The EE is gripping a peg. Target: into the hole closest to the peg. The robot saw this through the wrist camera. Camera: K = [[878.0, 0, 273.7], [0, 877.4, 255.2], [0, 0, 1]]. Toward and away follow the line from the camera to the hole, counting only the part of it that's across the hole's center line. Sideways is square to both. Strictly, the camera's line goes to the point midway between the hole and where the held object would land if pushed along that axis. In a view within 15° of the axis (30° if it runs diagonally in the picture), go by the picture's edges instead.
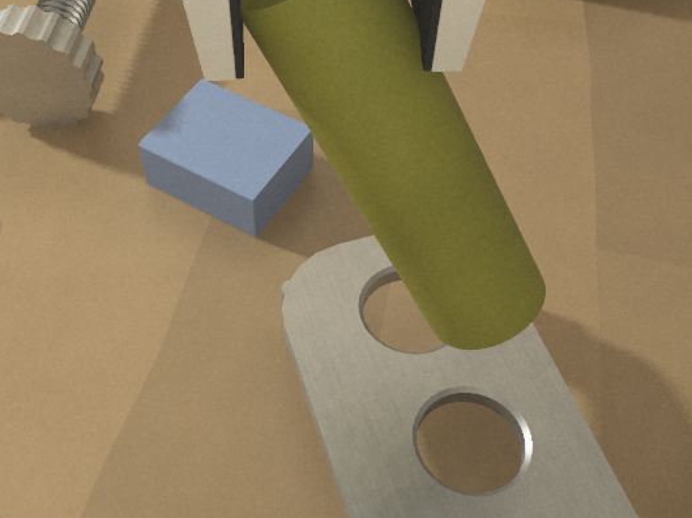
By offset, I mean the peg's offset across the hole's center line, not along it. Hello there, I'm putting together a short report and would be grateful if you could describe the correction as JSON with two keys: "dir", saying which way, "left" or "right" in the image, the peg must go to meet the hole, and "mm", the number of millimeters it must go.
{"dir": "right", "mm": 5.6}
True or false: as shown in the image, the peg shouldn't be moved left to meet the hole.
True
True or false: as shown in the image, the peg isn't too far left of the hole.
False
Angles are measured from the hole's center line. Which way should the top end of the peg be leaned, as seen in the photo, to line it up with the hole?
Right
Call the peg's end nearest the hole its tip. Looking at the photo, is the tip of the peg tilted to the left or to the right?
To the right.
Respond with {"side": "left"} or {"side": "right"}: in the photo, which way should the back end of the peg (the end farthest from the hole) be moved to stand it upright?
{"side": "right"}
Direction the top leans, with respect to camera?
Away from the camera.
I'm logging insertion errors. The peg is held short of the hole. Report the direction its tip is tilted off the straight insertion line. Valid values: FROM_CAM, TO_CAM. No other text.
TO_CAM
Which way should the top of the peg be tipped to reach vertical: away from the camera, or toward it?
toward
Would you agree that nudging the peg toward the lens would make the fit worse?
No
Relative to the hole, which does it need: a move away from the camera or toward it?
toward
